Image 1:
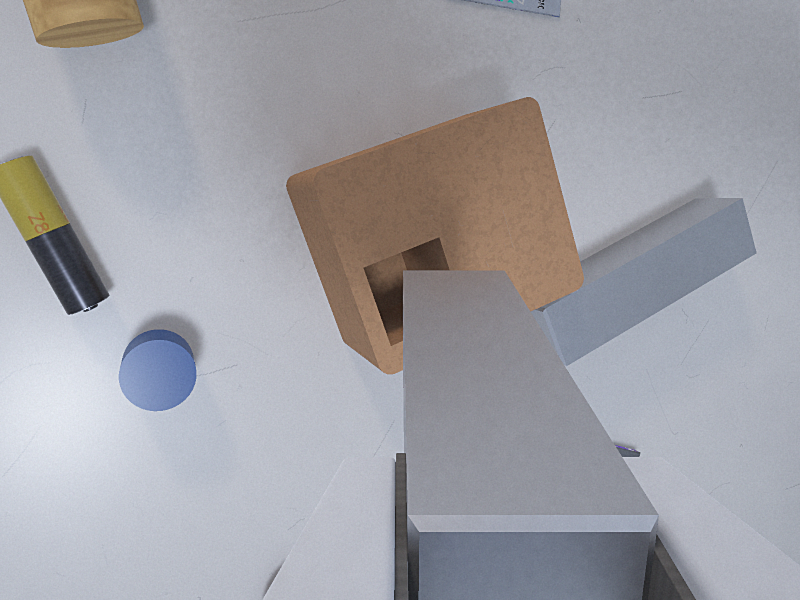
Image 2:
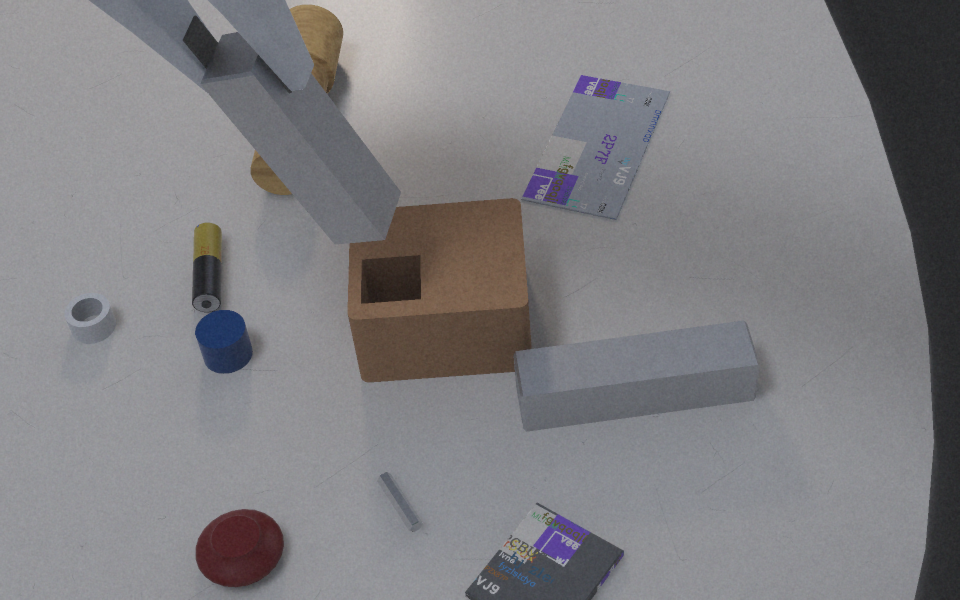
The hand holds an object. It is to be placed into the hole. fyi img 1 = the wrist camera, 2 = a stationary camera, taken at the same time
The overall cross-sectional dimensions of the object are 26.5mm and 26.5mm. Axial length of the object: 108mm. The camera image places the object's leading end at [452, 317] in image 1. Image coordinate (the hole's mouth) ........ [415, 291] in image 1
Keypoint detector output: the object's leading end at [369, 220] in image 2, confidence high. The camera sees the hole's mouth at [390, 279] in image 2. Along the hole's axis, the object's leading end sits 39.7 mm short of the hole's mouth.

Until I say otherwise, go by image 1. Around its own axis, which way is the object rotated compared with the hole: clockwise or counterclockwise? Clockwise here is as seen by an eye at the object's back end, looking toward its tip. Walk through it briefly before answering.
Across its tip, its midline runs from [407, 317] to [496, 317]
Matched to the hole, that would run from [409, 330] to [495, 303]
So it's rolled about 18° clockwise
Answer: clockwise

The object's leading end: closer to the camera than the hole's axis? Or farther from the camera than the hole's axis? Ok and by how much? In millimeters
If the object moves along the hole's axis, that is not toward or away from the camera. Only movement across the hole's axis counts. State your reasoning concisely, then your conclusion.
Image 1: tip at [452, 317], hole at [415, 291]
Image 2: tip at [369, 220], hole at [390, 279]
Let g be the gap along the axis, d the offset away from image 1's camera, and s the offset downward in image 1
s ≈ 3.2 mm
In image 1 it looks 11.7 mm out along the axis: 0.39 g + 0.92 d - 0.02 s = 11.7
In image 2 it looks 27.4 mm out along the axis: 0.68 g - 0.55 d - 0.49 s = 27.4
Solving: g = 39.4 mm, d = -3.9 mm
Answer: closer, 3.9 mm

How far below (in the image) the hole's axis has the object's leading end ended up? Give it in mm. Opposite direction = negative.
+3.2

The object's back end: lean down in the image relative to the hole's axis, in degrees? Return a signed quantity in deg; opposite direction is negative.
+15

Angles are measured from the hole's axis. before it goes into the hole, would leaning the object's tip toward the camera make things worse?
no

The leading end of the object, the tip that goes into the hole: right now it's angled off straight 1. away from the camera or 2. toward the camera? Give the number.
1
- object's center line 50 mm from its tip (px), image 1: [471, 396]
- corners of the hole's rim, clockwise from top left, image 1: [363, 267], [439, 237], [463, 313], [390, 346]
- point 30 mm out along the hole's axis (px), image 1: [453, 304]
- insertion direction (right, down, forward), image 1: [-0.34, -0.14, 0.93]
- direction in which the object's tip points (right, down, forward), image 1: [0.00, -0.29, 0.96]
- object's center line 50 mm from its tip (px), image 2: [311, 147]
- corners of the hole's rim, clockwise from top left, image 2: [361, 259], [420, 255], [421, 299], [360, 303]
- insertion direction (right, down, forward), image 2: [0.07, 0.66, 0.75]
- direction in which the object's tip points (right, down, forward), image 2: [0.43, 0.57, 0.70]
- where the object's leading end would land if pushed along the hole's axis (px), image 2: [380, 279]
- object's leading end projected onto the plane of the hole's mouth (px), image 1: [401, 297]
